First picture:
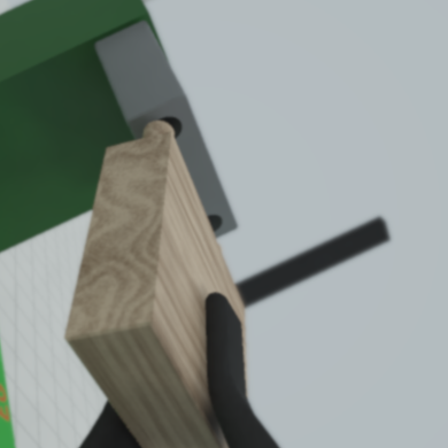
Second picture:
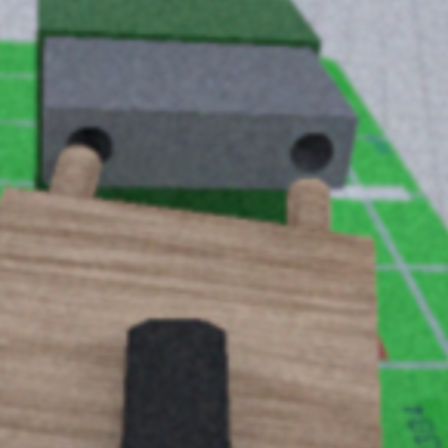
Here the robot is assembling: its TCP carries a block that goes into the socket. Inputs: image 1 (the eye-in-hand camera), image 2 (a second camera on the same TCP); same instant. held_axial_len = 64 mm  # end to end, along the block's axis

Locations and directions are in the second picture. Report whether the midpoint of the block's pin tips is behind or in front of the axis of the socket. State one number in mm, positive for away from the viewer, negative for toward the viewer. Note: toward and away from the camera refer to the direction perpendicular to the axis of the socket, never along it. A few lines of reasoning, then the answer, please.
The second picture: leading end at (195, 175), socket at (203, 150)
The first picture: leading end at (185, 194), socket at (189, 181)
Let g be the gap along the axis, d the offset away from the second picture's camera, and s the offset to the right in the second picture
s ≈ -2.5 mm
In the second picture it looks 3.5 mm out along the axis: 0.46 g + 0.89 d + 0.01 s = 3.5
In the first picture it looks 2.4 mm out along the axis: 0.73 g + 0.24 d + 0.64 s = 2.4
Solving: g = 5.0 mm, d = 1.4 mm
Final answer: 1.4
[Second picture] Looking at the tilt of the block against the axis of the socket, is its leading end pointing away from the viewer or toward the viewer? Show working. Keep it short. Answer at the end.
Leading end at (195, 175)
20 mm back along its center line: (182, 267)
If it were straight, that would be at (214, 238)
The difference has a component of 23.7 px away from the viewer
At about 5.67 px/mm, that's 23.7 / 5.67 = 4.2 mm
Its back end leans asin(4.2 / 20) = 12° that way, so its leading end points toward the viewer
Final answer: Toward
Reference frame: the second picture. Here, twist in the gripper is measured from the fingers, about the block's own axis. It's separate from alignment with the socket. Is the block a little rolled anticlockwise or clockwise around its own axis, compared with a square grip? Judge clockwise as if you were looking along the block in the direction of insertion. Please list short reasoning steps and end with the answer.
Across its leading end, its midline runs from (60, 156) to (329, 194)
Square in the fingers, that would run from (60, 162) to (330, 189)
So it's rolled about 3° clockwise
Final answer: Clockwise
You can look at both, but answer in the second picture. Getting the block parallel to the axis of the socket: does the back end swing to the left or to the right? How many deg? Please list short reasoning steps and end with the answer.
Leading end at (195, 175)
20 mm back along its center line: (182, 267)
If it were straight, that would be at (214, 238)
The difference has a component of 40.0 px to the left
At about 6.74 px/mm, that's 40.0 / 6.74 = 5.9 mm
Its back end leans asin(5.9 / 20) = 17° that way, so its leading end points to the right
Final answer: 17 deg right
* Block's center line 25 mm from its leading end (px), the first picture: (180, 267)
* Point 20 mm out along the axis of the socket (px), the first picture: (216, 238)
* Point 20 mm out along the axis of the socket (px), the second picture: (222, 208)
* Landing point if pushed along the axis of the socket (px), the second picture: (191, 162)
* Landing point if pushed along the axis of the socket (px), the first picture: (179, 180)
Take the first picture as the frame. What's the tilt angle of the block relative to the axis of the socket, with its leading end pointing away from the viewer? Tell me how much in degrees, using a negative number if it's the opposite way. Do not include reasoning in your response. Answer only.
12
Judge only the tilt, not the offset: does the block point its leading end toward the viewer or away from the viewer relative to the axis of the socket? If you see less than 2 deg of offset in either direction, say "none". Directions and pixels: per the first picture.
Away
